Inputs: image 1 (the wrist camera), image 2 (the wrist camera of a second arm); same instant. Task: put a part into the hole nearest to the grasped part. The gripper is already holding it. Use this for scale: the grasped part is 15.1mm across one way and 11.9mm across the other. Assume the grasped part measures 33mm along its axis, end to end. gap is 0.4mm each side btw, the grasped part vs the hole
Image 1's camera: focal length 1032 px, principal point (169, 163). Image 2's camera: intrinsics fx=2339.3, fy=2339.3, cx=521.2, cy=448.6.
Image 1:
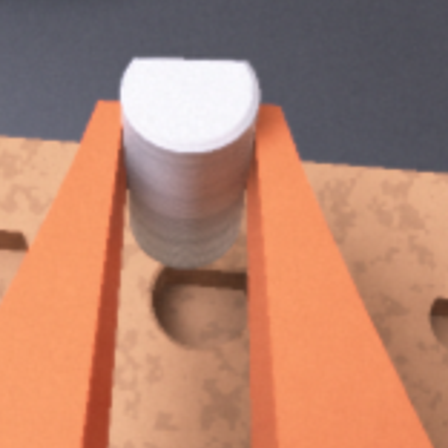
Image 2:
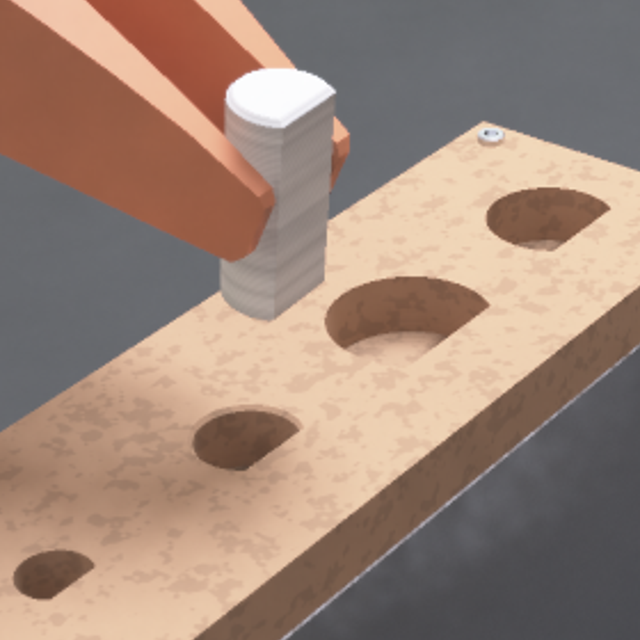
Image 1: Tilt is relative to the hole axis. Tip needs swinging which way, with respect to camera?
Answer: Away from the camera.

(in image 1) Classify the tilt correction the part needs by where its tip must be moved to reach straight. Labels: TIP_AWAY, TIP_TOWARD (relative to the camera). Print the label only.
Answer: TIP_AWAY

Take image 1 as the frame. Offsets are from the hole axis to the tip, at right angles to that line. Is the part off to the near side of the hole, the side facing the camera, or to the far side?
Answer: far

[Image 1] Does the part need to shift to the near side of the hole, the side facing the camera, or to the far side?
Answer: near

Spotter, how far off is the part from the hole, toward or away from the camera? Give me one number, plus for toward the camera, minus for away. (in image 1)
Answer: -4 mm

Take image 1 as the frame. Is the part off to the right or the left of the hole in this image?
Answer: The left

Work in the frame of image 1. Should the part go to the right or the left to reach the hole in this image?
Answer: The right

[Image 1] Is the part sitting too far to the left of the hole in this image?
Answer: Yes

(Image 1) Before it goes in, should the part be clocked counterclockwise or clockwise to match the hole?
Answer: clockwise
